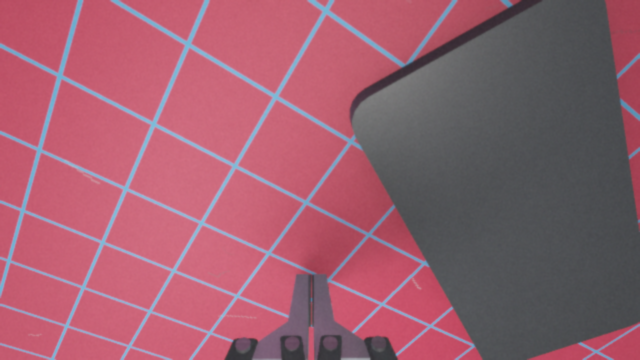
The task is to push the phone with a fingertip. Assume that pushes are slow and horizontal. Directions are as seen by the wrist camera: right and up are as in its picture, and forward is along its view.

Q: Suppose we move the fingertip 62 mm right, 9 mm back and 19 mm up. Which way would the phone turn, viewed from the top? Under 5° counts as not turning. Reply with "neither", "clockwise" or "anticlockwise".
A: neither
